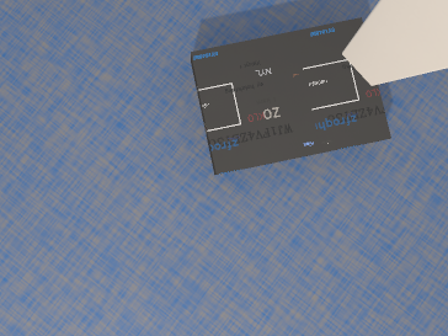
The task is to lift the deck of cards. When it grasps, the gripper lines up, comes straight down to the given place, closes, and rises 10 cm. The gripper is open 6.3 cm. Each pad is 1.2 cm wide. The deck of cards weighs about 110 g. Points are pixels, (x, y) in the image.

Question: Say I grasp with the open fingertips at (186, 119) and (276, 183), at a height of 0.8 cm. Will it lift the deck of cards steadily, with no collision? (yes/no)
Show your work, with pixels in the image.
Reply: Way in: clear.
The fingers overlap it by 1.2 cm from their tips.
They meet a corner or a slope.
That's too steep for friction to hold.
Answer: no
